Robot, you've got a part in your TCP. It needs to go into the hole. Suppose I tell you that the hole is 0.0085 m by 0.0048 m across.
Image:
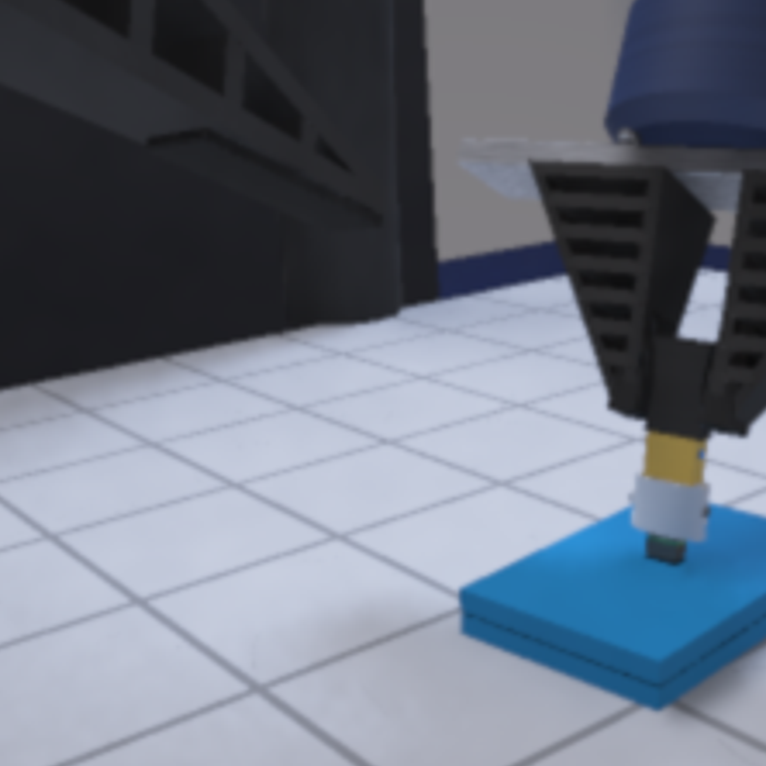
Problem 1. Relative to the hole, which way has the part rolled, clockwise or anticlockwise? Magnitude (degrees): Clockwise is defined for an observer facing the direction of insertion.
Can't tell exactly from this view: somewhere between 13° clockwise and 31° anticlockwise. I'd look again from closer, or from another side.

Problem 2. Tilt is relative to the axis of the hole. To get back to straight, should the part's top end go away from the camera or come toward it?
Toward

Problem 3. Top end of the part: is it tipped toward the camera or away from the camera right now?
away

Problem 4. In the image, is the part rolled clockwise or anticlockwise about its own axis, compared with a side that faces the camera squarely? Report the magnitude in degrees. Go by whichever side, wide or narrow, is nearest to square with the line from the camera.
Unclear from this view: probably between 52° clockwise and 7° clockwise. A closer look or another angle would help.

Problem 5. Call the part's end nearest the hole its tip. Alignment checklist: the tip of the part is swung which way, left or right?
left

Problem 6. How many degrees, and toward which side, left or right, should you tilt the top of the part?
4 degrees, left

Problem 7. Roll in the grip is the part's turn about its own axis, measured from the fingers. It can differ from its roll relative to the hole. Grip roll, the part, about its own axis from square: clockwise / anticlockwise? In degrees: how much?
Can't tell exactly from this view: somewhere between 17° clockwise and 27° anticlockwise. A closer look or another angle would help.
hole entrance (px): [665, 557]
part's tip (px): [664, 556]
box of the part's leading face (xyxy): [644, 549, 685, 562]
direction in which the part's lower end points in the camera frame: [-0.04, 0.95, 0.30]
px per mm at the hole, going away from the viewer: 1.8
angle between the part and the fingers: 19°
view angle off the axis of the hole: 66°

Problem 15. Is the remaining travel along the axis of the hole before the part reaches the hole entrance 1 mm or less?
yes
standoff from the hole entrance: 0 mm
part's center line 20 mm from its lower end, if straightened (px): [666, 470]
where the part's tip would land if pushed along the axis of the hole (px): [664, 557]
